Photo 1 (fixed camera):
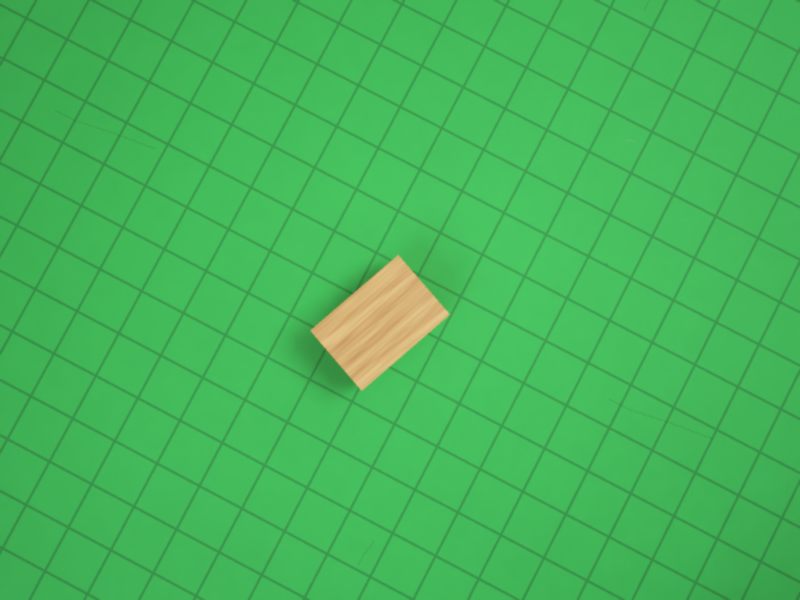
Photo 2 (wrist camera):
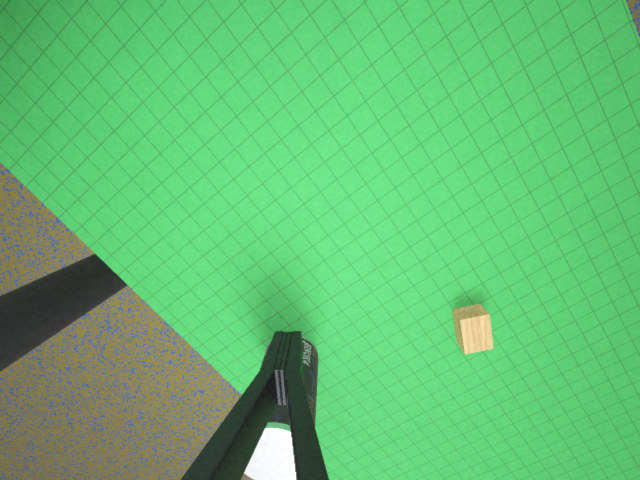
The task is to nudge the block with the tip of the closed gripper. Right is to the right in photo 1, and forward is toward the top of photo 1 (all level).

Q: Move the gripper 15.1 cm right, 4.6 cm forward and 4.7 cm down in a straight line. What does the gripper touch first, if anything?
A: The can
